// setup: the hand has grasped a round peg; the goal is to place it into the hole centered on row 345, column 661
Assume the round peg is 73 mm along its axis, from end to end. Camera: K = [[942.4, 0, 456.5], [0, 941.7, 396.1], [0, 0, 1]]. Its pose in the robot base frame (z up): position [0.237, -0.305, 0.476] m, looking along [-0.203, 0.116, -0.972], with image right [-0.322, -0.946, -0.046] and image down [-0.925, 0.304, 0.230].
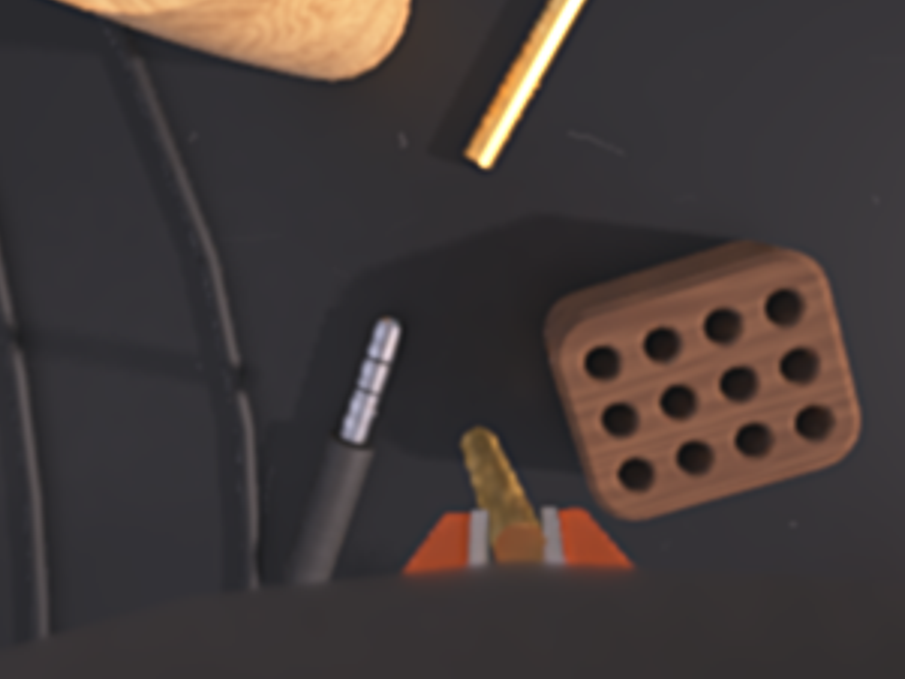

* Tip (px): (478, 444)
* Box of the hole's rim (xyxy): [642, 327, 679, 363]
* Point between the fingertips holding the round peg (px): (514, 529)
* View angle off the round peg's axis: 11 deg
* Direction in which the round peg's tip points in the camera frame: [-0.05, -0.12, 0.99]
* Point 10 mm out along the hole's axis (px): (670, 354)
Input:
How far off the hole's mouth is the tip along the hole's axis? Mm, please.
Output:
Hard to tell when looking along the axis: about 0 to 15 mm. A side view would settle it.
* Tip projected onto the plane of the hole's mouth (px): (479, 438)
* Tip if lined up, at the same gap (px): (664, 349)
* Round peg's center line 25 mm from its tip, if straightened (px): (475, 485)
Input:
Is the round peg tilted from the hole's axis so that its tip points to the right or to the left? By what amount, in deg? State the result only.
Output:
5 deg left
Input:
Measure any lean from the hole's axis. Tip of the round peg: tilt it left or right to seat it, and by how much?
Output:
Right by 5°
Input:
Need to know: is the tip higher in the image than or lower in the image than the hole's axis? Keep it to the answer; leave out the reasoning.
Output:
Lower
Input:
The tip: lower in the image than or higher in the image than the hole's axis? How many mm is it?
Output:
19 mm lower
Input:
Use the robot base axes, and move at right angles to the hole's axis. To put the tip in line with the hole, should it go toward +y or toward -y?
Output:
-y
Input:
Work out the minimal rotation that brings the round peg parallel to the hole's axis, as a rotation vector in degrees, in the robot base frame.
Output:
[-7, -4, 0]
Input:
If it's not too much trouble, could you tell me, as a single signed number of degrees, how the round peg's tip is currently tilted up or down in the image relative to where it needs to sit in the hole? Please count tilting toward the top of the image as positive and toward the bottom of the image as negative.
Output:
-6°
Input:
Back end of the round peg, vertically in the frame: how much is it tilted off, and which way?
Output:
6°, up
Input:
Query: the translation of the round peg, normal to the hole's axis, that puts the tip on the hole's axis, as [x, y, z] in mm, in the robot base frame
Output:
[7.0, -40.0, 0.0]
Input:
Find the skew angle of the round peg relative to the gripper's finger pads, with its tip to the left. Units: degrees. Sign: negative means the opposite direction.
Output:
+6
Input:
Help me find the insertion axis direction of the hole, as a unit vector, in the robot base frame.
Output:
[0.00, 0.00, -1.00]
